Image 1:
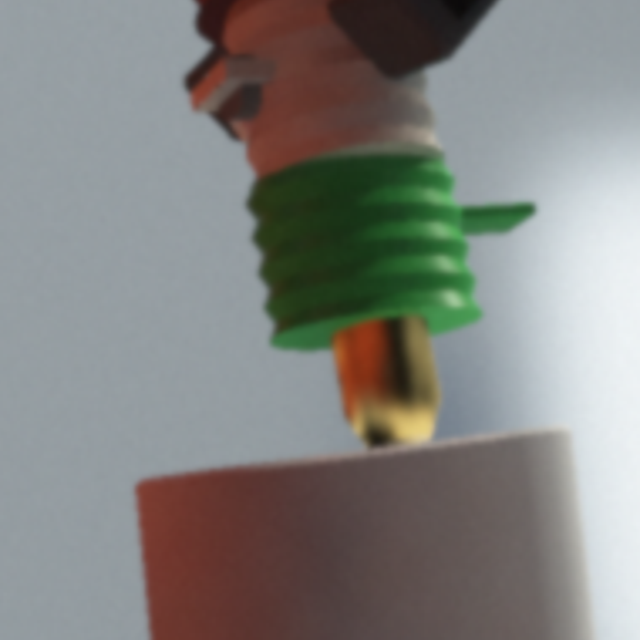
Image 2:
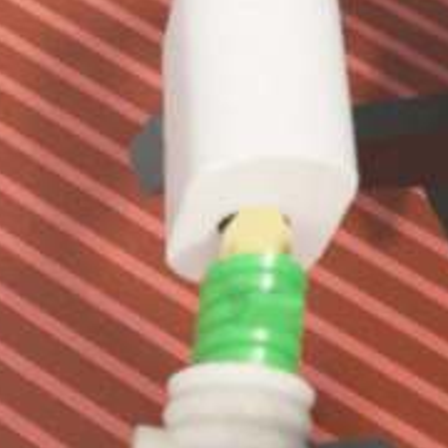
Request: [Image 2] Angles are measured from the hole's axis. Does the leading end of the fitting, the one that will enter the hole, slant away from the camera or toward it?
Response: away
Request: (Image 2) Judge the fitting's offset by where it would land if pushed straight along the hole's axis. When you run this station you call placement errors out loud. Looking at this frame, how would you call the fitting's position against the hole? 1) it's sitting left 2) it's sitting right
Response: 2
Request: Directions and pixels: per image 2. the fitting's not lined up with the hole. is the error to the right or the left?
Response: to the right
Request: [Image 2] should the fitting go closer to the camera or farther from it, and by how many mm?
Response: farther from the camera, 2.9 mm
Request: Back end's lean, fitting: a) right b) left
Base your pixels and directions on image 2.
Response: b
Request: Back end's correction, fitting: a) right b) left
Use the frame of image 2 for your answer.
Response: a
